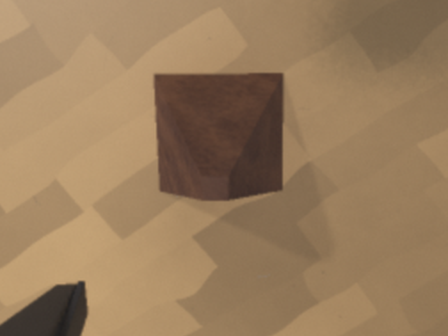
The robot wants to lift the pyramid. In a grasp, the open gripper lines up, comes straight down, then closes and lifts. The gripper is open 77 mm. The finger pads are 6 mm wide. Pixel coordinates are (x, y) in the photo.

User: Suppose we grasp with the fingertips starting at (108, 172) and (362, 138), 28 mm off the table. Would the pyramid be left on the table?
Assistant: No.
